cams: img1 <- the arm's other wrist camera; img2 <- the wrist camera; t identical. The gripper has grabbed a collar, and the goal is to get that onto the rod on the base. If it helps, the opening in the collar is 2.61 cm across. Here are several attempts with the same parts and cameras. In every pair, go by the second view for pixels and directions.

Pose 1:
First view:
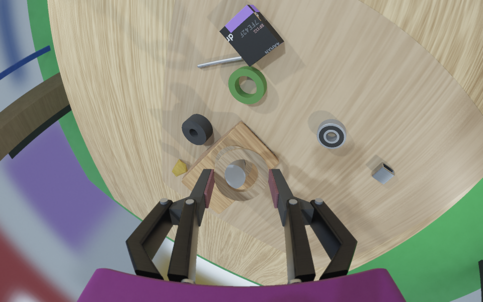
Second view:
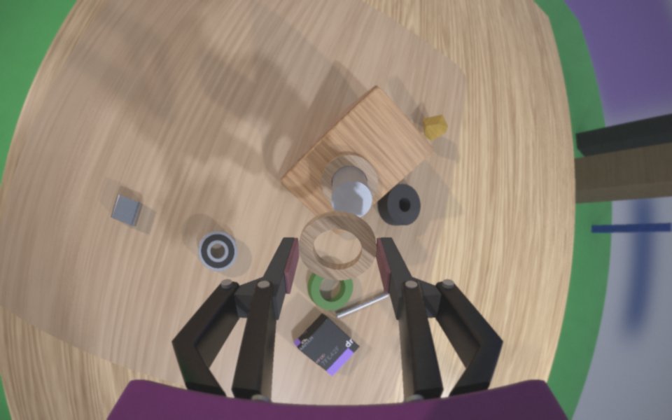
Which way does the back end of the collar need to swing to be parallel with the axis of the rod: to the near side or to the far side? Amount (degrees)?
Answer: Near side, 4°

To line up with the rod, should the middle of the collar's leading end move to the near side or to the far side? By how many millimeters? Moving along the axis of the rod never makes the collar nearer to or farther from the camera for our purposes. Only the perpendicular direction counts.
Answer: Near side, 14.4 mm

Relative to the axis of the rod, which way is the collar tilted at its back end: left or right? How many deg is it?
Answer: Left, 3°
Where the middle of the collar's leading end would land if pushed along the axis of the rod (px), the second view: (337, 222)
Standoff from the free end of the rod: 28.6 mm

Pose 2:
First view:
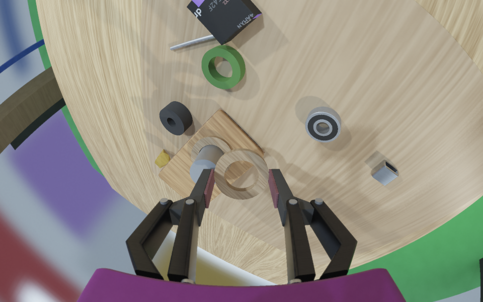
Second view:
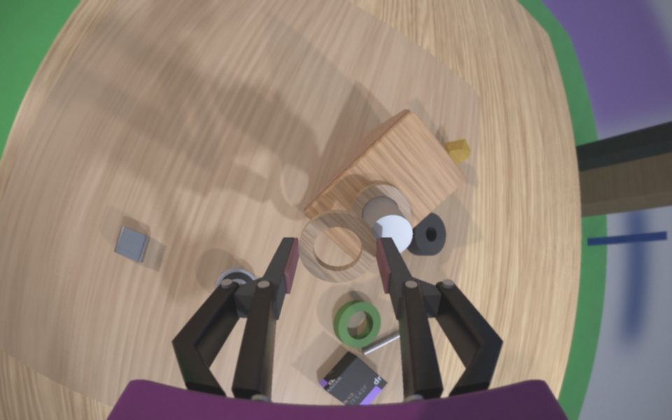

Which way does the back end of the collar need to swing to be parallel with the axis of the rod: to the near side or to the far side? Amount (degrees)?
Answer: 0°

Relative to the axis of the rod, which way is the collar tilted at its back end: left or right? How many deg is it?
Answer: Left, 2°
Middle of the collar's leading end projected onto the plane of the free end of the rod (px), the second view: (337, 241)
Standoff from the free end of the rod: 4.9 mm
